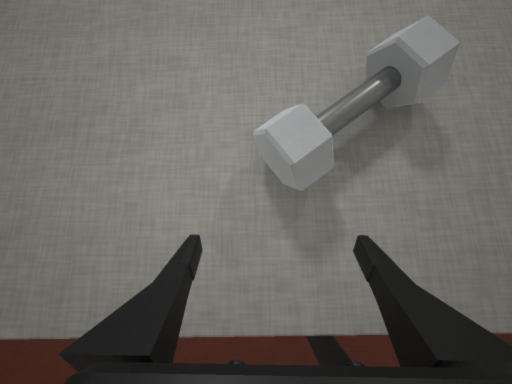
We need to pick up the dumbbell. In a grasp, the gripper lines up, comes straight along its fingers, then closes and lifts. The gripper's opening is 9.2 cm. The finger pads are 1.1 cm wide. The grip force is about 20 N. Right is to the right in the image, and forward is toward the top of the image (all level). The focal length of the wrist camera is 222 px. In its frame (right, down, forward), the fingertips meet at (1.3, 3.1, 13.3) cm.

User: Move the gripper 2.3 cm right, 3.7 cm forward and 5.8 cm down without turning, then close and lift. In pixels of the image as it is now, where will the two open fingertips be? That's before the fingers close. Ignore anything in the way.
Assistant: (246, 198) and (350, 198)

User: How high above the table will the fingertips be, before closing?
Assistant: 2.8 cm

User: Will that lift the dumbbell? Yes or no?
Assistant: No

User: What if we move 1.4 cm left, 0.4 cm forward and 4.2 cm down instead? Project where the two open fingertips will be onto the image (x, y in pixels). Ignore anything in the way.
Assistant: (198, 236) and (314, 237)

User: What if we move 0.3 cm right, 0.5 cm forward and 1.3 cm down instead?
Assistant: (211, 235) and (350, 235)

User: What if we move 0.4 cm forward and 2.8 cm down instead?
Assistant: (211, 236) and (338, 236)

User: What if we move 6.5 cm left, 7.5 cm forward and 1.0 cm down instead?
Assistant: (121, 136) and (247, 135)

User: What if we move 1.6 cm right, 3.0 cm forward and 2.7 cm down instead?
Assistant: (234, 201) and (358, 201)

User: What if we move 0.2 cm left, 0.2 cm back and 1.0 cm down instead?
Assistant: (202, 245) and (345, 246)

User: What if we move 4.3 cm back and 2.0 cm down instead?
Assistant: (205, 310) and (348, 312)
